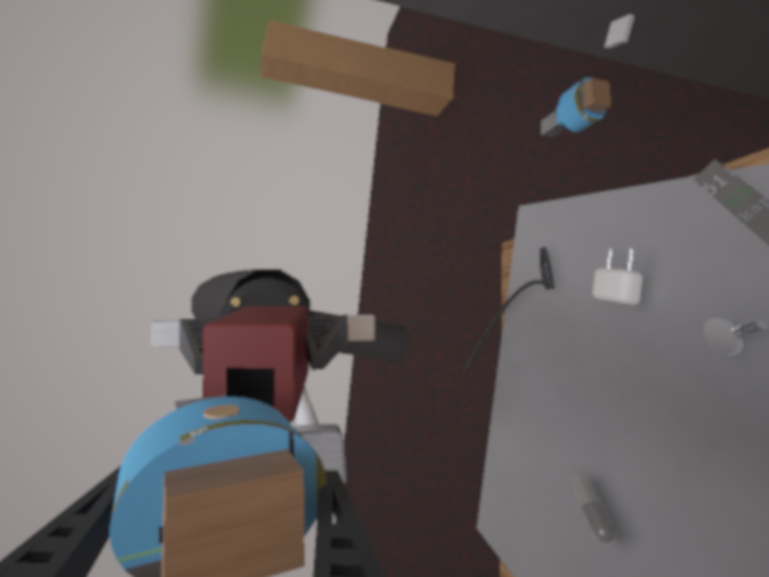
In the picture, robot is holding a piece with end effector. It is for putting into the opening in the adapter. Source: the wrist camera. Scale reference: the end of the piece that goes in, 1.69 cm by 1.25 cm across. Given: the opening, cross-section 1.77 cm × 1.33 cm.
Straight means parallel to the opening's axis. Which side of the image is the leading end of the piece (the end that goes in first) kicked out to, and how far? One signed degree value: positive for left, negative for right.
25°

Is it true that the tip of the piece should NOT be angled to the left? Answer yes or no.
yes

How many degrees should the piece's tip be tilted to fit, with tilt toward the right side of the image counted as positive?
25°

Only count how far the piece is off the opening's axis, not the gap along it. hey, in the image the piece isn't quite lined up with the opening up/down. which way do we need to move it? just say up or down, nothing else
up

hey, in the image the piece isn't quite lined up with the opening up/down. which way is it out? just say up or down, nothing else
down

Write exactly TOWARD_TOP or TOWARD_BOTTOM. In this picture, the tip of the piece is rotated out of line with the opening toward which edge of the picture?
TOWARD_BOTTOM

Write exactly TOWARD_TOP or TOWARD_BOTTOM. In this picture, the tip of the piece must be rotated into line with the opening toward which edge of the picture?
TOWARD_TOP

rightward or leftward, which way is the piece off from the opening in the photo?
leftward
